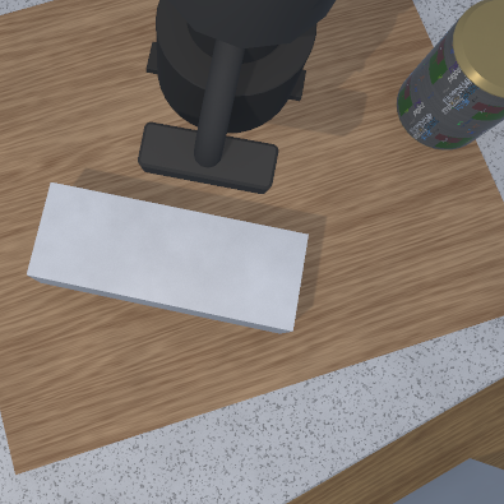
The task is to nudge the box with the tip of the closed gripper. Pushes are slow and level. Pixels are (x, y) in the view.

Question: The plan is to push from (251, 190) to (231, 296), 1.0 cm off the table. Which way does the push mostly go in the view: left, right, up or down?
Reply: down

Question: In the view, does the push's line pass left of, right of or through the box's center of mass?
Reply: Right of it

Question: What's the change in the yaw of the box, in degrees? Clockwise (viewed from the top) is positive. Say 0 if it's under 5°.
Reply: 27
